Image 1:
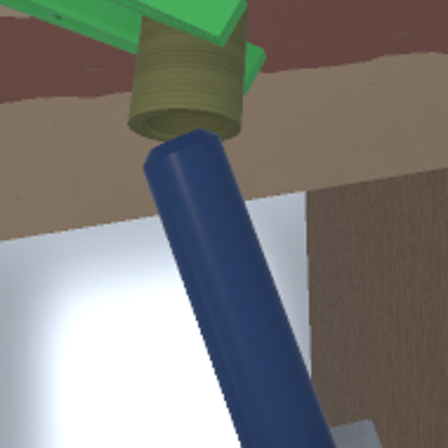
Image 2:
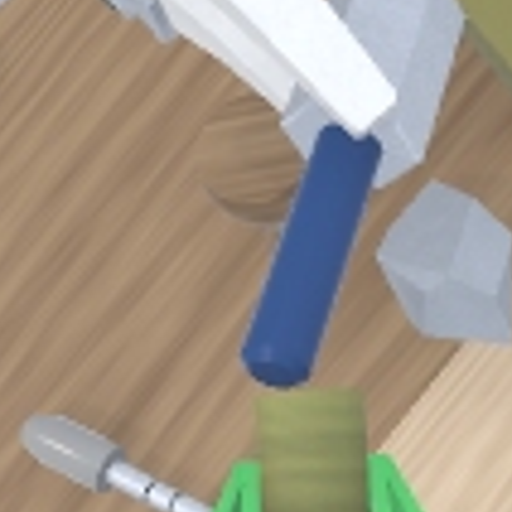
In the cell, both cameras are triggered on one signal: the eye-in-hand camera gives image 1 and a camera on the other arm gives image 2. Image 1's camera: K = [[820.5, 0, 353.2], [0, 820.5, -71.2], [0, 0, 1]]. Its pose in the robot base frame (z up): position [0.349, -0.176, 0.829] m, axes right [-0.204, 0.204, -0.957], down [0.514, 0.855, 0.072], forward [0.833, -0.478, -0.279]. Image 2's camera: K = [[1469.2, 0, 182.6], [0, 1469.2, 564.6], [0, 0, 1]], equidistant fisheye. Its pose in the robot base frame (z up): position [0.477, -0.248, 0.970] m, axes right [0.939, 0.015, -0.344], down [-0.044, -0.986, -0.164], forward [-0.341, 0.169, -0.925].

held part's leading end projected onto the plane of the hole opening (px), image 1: [179, 115]
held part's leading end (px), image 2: [271, 375]
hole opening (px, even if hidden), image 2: [309, 395]
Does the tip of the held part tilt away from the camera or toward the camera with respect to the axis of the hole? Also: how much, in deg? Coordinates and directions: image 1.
toward, 14°
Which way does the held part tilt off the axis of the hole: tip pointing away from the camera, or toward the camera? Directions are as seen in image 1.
toward
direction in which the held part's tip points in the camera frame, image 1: [-0.39, -0.90, 0.19]
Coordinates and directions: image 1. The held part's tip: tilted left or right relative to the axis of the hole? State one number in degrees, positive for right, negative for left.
-26
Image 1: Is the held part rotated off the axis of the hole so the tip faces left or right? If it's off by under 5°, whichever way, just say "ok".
left
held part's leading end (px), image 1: [176, 138]
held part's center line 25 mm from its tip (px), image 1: [267, 387]
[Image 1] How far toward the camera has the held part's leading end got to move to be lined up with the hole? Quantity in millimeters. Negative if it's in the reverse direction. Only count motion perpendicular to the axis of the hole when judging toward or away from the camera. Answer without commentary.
-3.9
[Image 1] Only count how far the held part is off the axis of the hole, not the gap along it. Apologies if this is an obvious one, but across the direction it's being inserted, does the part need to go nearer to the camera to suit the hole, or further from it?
further
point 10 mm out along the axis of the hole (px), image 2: [303, 303]
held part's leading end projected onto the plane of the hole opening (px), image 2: [273, 397]
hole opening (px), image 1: [185, 127]
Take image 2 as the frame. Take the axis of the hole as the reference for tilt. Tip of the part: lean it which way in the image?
Right
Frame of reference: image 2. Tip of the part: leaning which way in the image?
Left
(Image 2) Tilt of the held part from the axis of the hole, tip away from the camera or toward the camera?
toward
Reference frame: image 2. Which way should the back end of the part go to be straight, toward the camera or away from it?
Toward the camera, by 22°.
